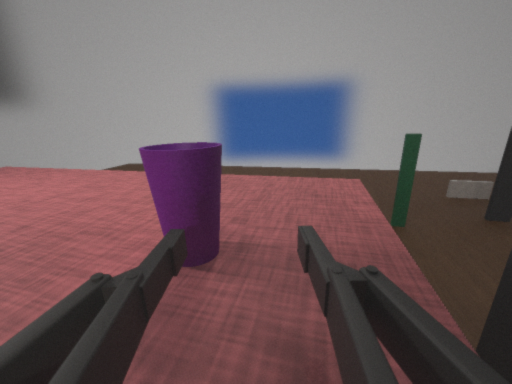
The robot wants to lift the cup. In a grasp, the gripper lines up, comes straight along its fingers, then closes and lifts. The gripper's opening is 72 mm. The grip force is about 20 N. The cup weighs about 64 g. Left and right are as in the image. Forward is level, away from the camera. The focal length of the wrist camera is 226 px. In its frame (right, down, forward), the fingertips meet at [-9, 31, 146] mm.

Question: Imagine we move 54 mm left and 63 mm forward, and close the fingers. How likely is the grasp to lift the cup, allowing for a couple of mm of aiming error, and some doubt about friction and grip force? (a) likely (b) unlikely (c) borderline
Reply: a
